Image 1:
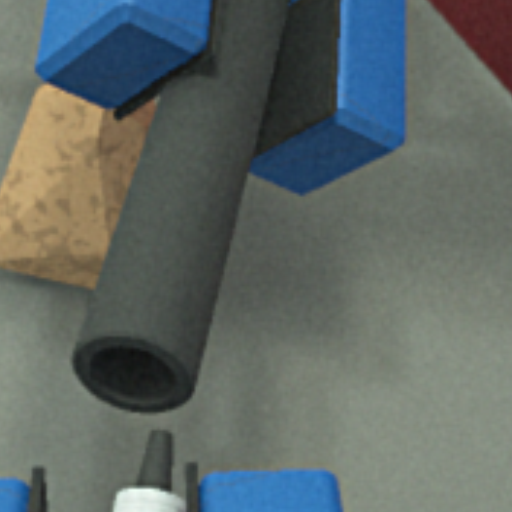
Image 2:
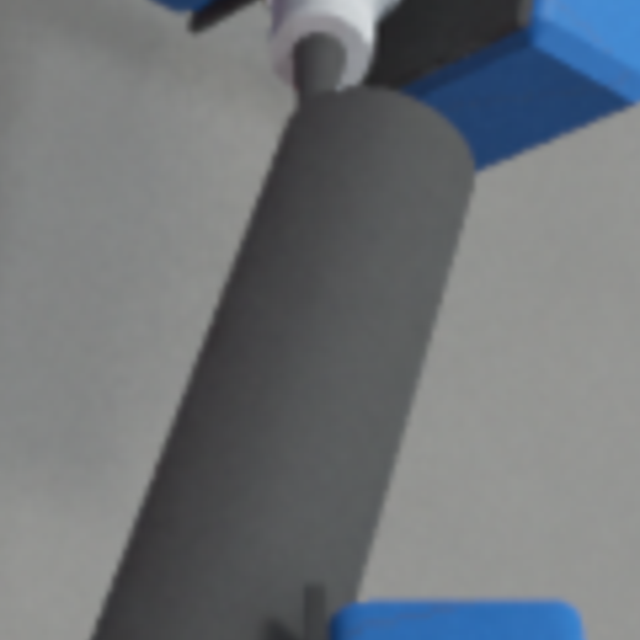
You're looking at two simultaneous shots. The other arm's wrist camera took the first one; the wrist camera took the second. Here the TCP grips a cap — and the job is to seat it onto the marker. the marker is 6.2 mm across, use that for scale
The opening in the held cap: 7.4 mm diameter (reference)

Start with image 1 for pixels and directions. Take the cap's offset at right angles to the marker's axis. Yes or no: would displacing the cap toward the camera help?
No

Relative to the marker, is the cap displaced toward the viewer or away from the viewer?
Toward the viewer

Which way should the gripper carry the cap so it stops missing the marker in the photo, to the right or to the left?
It should carry it to the right.

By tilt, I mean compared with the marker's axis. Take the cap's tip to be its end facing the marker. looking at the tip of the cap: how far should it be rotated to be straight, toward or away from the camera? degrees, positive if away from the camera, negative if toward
+12°

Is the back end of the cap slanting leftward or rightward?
It slants rightward.
